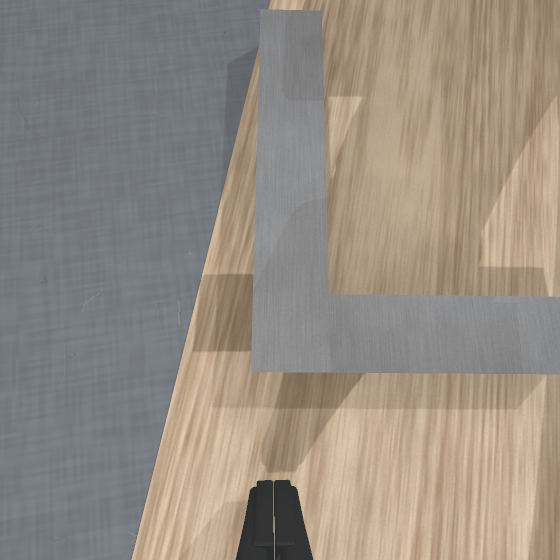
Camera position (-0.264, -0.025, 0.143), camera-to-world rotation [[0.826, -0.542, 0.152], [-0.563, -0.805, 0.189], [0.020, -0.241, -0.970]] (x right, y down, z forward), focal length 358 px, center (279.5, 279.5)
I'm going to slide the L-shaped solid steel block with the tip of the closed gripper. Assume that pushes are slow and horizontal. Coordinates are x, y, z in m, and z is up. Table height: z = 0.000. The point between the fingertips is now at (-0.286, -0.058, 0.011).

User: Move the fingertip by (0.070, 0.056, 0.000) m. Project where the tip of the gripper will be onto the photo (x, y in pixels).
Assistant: (341, 248)

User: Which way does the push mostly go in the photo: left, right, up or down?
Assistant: up

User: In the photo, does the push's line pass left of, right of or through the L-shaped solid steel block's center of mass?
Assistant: Through it

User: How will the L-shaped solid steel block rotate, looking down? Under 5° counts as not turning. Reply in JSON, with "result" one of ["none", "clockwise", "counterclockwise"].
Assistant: {"result": "none"}
